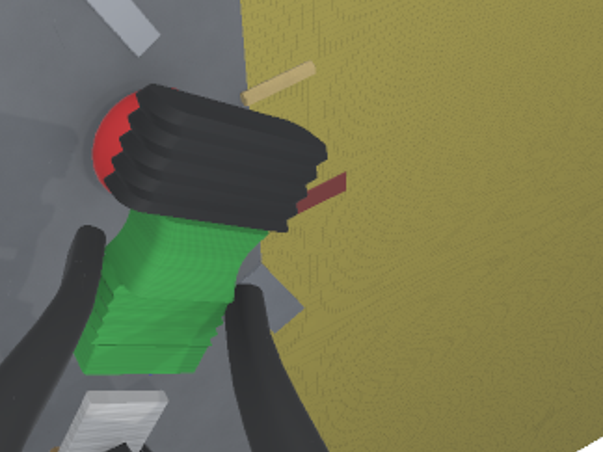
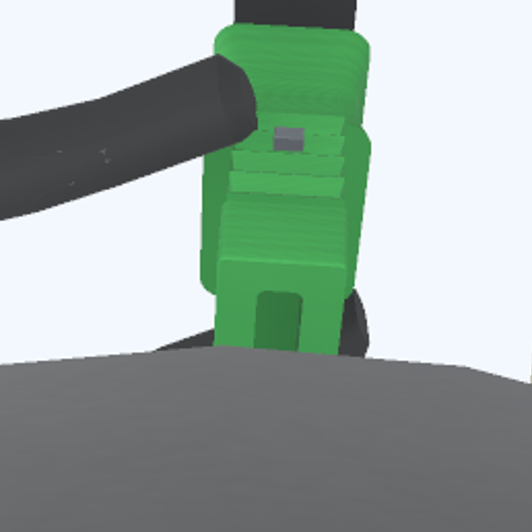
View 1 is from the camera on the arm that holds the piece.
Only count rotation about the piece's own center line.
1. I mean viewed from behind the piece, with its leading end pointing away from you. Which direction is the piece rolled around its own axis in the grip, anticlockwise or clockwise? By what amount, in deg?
Anticlockwise, 25 degrees
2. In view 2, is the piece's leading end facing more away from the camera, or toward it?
Toward
